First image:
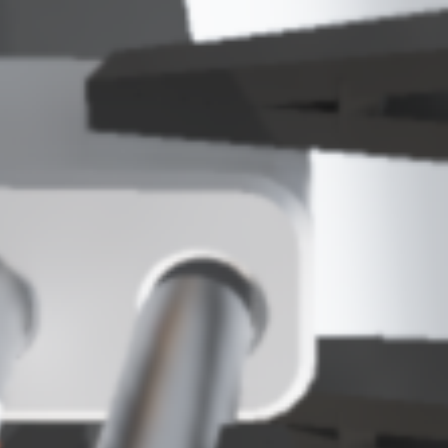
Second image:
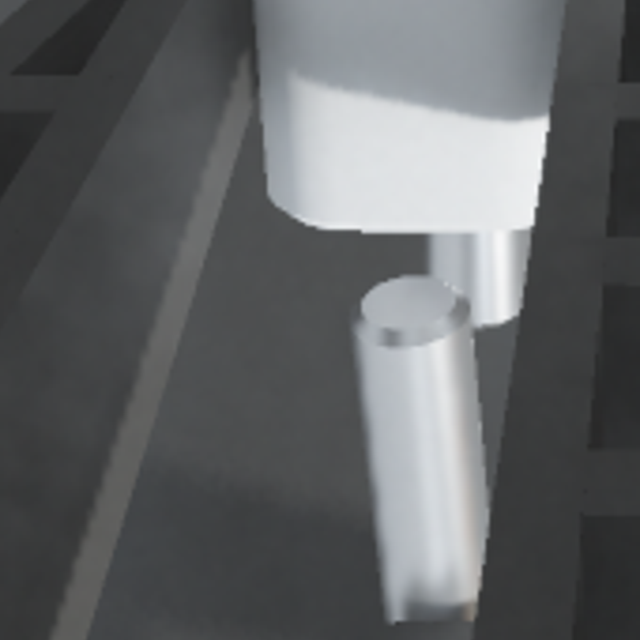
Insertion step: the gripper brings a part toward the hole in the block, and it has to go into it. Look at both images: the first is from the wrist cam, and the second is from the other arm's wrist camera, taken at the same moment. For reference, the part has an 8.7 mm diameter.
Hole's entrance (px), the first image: x=203, y=312
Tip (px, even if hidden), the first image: x=195, y=324
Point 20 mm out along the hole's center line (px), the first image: x=193, y=408
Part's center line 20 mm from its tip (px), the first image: x=167, y=439
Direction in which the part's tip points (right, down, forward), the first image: [-0.05, -0.52, 0.85]
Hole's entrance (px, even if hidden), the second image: x=442, y=177
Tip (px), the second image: x=408, y=302
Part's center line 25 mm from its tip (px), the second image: x=437, y=572
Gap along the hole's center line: 10.2 mm
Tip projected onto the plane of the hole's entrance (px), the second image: x=403, y=175
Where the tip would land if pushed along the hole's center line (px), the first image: x=200, y=279
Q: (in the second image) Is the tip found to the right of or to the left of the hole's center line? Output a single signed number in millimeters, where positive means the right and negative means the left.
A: -2.8
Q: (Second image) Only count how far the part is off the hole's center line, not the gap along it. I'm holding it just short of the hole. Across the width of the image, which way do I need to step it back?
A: To the right.
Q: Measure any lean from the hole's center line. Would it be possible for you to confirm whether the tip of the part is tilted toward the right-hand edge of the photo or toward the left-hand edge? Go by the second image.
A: It is tilted toward the left-hand edge.
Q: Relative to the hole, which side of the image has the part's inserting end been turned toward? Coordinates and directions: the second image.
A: Left
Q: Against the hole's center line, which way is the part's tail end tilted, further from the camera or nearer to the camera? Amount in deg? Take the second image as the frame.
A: Further, 3°
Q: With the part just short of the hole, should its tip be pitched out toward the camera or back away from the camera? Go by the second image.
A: Back away from the camera
